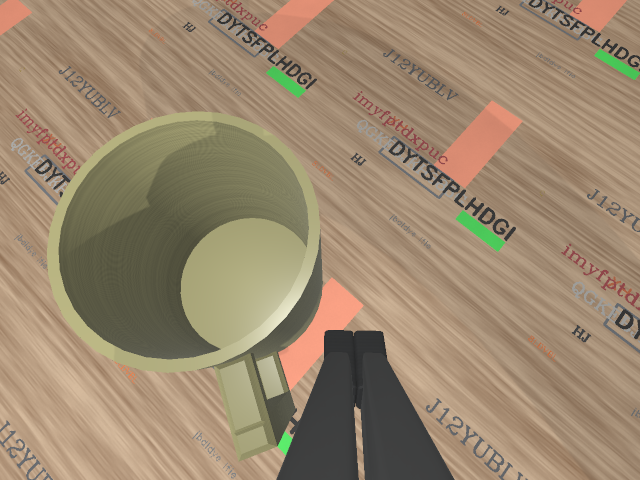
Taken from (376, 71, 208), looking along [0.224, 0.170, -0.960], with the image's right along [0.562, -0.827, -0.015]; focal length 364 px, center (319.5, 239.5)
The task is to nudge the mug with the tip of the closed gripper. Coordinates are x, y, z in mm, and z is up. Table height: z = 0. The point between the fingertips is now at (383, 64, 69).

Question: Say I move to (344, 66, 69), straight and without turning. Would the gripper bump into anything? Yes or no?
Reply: Yes

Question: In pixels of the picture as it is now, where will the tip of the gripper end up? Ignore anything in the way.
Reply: (285, 433)

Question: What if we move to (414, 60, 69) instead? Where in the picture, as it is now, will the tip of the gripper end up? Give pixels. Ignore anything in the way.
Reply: (403, 278)

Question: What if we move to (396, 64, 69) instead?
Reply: (371, 312)

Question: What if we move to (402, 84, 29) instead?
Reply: (333, 286)

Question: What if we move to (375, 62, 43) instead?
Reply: (341, 360)

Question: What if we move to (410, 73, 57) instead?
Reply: (367, 275)
